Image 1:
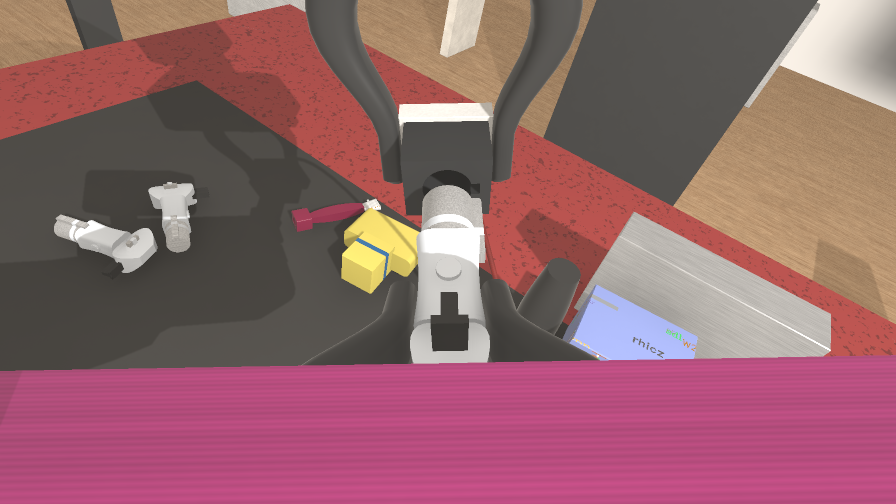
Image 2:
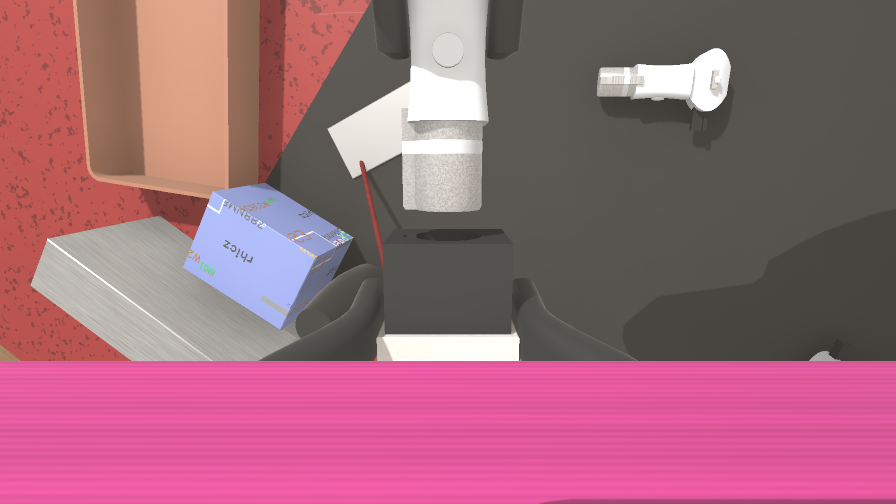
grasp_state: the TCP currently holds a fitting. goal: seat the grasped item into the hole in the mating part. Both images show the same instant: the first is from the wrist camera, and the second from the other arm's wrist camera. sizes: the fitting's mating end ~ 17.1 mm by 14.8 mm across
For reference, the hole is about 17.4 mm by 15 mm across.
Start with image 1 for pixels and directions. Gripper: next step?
It's lined up and straight, so slide it straight in.
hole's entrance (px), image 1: (447, 189)
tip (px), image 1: (447, 203)
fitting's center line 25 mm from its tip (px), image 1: (448, 270)
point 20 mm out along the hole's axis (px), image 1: (448, 238)
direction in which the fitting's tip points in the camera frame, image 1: [-0.01, -0.76, 0.65]
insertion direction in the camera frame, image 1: [-0.01, -0.76, 0.65]
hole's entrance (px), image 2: (448, 235)
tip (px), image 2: (447, 208)
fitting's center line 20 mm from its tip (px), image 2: (447, 115)
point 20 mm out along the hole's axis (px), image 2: (448, 143)
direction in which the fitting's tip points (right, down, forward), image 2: [0.00, 0.98, 0.19]
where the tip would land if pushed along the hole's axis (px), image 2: (447, 235)
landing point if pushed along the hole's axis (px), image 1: (447, 189)
